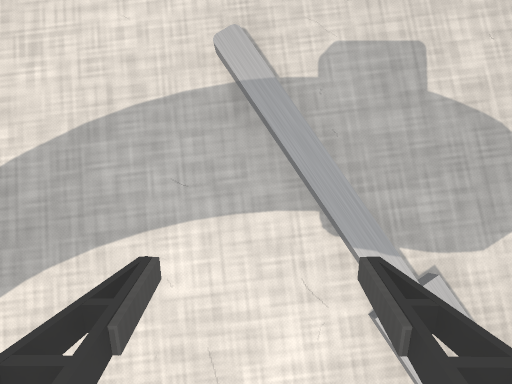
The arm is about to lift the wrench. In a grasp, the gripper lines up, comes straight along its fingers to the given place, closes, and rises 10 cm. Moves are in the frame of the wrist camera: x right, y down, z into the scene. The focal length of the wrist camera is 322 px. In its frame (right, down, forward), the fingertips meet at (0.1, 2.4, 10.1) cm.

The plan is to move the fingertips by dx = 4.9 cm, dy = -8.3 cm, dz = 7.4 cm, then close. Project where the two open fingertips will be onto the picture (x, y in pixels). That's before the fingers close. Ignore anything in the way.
(291, 83) and (405, 82)

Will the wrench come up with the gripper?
No
